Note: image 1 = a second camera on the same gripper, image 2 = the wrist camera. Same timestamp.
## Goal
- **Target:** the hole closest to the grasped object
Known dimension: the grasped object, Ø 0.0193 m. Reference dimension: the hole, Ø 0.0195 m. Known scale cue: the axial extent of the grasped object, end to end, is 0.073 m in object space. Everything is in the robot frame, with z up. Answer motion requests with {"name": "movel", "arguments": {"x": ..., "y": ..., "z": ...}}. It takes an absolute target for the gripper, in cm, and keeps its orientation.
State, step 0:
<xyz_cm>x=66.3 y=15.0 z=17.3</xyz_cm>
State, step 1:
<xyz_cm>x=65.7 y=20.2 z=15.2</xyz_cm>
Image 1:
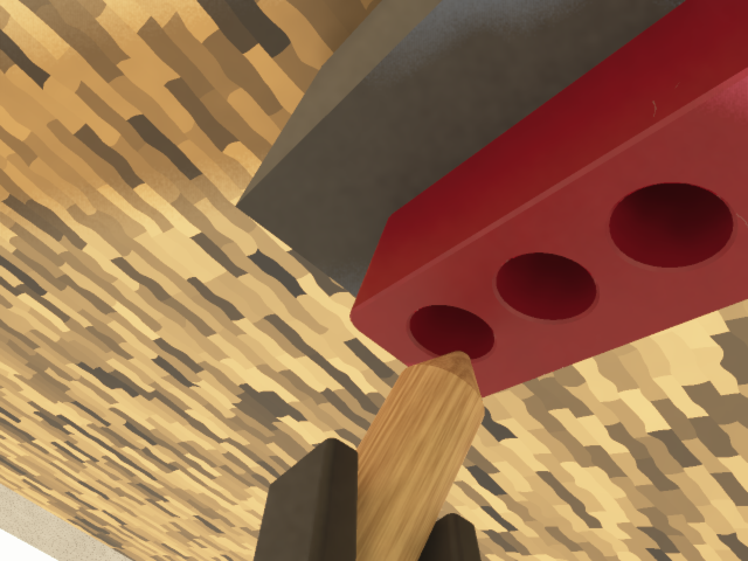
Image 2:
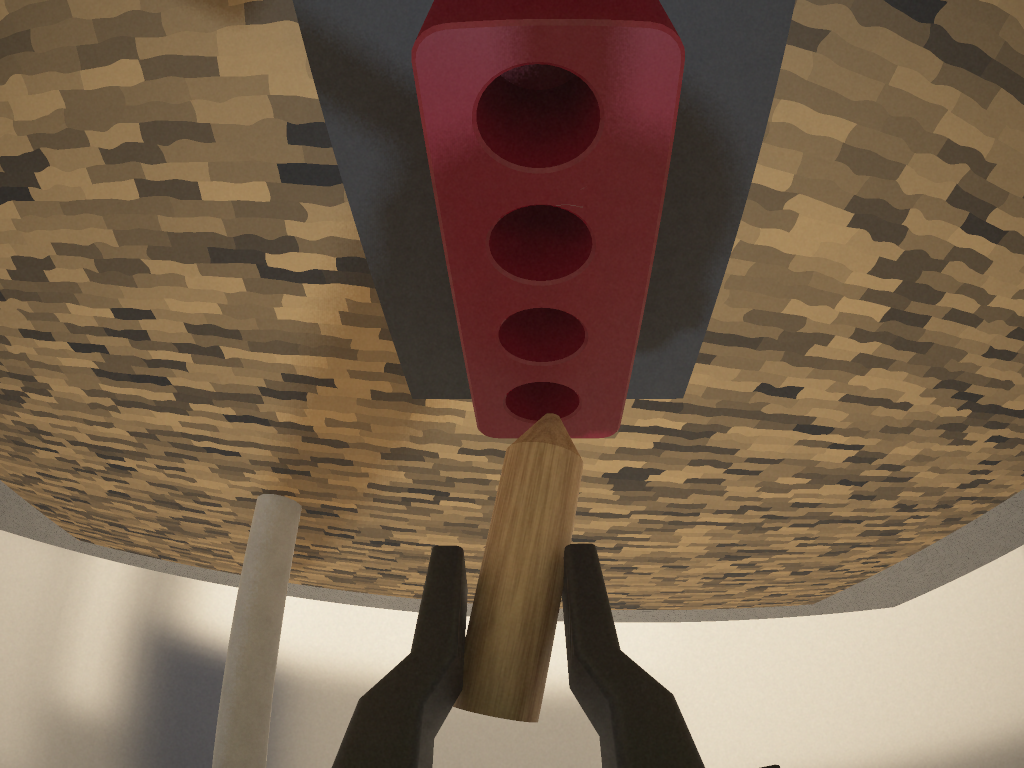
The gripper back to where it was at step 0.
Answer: {"name": "movel", "arguments": {"x": 66.3, "y": 15.0, "z": 17.3}}
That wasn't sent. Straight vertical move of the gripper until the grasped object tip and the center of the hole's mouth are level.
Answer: {"name": "movel", "arguments": {"x": 65.7, "y": 20.2, "z": 14.7}}
